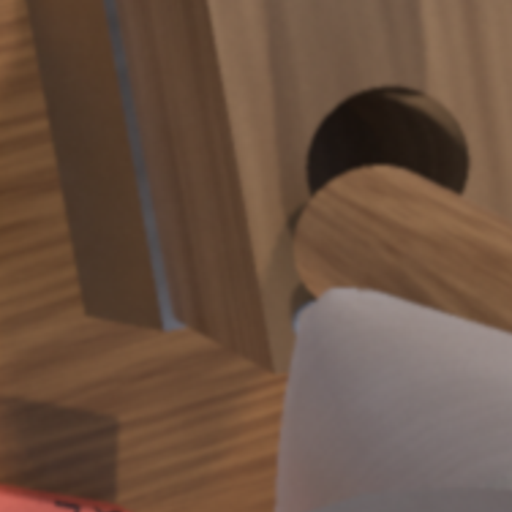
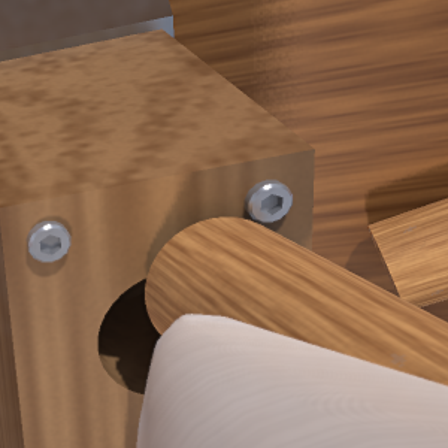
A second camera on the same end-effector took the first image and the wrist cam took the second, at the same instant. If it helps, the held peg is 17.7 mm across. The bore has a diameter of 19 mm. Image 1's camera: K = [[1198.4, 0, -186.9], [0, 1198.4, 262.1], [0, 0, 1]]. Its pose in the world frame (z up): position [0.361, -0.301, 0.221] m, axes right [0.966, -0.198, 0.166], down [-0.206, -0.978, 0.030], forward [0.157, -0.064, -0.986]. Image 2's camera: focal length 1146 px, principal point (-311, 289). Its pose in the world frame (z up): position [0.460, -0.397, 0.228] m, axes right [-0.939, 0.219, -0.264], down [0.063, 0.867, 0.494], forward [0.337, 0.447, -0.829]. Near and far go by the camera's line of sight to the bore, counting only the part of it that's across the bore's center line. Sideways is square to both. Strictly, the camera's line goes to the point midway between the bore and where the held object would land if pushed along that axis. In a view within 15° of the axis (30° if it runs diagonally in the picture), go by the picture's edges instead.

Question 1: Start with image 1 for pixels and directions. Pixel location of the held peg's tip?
(371, 240)

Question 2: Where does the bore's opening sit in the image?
(387, 165)

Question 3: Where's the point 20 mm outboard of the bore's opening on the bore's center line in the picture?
(466, 165)

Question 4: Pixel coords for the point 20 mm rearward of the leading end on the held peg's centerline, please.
(449, 292)

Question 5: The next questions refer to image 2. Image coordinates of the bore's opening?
(172, 334)

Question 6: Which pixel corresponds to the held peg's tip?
(218, 287)

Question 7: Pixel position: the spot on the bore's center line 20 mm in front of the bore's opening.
(232, 422)

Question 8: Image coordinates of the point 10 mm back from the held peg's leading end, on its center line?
(252, 311)

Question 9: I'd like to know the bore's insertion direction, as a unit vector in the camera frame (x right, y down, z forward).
[0.03, -0.46, 0.89]

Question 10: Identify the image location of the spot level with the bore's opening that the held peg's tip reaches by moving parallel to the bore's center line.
(207, 274)

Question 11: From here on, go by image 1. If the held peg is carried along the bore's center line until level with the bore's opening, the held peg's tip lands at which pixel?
(359, 238)

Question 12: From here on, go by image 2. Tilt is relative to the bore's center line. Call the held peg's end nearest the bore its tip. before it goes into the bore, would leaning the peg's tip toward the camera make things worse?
no

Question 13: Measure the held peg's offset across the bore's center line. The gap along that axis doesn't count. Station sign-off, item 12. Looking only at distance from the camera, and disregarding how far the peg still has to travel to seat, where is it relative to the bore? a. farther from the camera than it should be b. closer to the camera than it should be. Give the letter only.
b

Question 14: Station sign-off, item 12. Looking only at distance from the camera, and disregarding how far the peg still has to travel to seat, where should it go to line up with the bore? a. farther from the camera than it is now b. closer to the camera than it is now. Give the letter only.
a

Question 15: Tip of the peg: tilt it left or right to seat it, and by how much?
Right by 7°

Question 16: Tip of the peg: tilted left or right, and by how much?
Left by 7°

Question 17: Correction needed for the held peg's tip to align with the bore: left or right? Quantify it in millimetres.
8 mm left

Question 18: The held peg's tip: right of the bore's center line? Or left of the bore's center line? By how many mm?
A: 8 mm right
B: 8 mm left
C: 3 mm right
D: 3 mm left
A

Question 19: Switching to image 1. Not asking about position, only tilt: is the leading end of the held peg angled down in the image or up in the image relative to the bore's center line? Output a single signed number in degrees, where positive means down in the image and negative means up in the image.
-11

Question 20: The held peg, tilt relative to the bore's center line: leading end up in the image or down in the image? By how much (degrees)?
11° up
